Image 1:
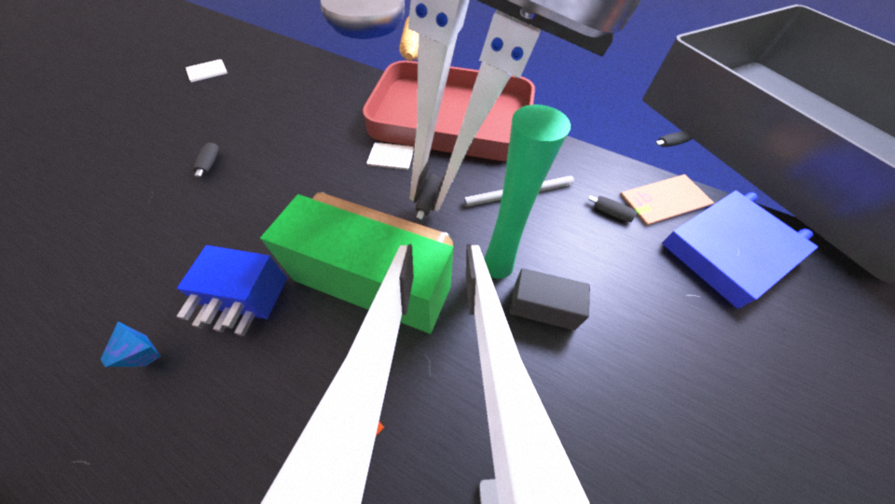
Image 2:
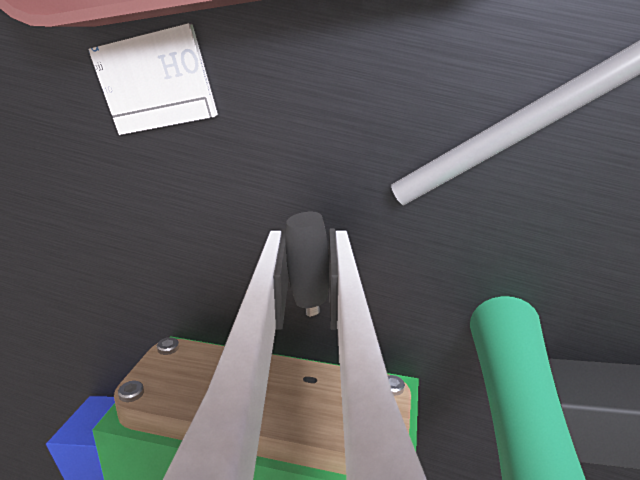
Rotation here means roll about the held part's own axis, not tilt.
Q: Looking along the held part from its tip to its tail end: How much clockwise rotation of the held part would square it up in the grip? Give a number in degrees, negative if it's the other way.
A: -23
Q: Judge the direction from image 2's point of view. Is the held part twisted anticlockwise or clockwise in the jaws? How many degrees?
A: 23 degrees anticlockwise
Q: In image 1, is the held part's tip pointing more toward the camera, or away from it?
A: Toward
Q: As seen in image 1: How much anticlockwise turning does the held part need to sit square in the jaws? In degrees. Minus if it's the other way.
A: 23
